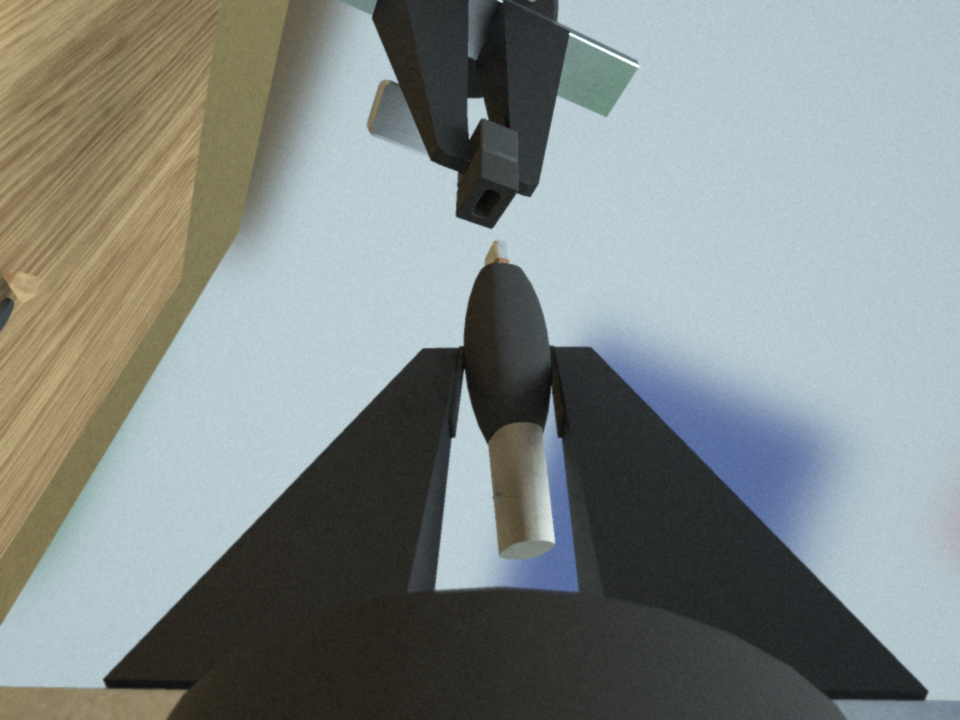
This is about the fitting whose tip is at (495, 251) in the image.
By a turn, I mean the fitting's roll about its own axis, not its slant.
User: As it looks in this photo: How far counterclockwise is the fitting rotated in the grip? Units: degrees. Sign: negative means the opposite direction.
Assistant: -21
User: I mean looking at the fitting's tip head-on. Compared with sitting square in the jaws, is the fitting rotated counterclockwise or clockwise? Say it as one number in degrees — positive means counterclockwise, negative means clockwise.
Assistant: 21
